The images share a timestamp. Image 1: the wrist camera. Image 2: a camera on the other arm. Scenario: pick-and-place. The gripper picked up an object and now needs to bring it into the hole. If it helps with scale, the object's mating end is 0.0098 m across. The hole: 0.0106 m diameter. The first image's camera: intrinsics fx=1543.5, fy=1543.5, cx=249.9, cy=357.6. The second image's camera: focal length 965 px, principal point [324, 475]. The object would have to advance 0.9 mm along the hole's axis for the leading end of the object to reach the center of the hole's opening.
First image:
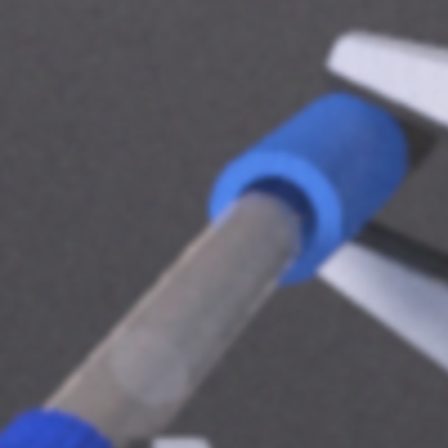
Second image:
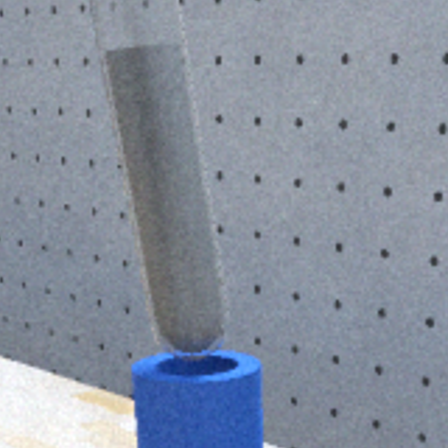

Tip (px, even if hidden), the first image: [272, 220]
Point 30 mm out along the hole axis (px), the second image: [183, 109]
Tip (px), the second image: [196, 357]
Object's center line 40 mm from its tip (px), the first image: [130, 389]
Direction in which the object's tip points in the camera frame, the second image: [0.12, 0.92, 0.38]
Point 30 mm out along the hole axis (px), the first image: [177, 306]
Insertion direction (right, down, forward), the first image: [0.34, -0.37, 0.86]
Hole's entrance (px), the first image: [275, 218]
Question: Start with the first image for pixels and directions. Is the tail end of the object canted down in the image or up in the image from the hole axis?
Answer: Down
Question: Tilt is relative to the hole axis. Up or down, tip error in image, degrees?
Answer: Up 7°
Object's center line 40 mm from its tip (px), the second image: [134, 4]
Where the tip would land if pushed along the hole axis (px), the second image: [197, 365]
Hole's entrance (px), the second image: [196, 365]
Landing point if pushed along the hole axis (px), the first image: [275, 218]
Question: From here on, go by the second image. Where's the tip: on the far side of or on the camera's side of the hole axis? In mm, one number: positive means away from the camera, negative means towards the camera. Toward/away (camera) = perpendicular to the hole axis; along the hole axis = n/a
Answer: 0
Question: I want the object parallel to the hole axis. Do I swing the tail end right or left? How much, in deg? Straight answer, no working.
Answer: Right, 7 degrees
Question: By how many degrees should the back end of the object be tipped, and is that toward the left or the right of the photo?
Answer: 7°, toward the right.
